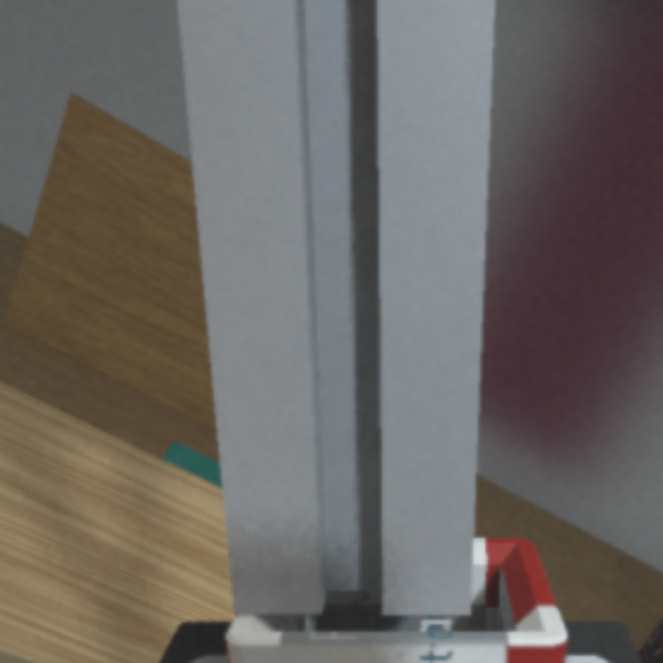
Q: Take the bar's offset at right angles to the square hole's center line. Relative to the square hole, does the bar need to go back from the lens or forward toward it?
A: Forward toward the lens, 1 mm.
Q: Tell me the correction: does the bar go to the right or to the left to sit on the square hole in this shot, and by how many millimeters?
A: To the right, 4 millimeters
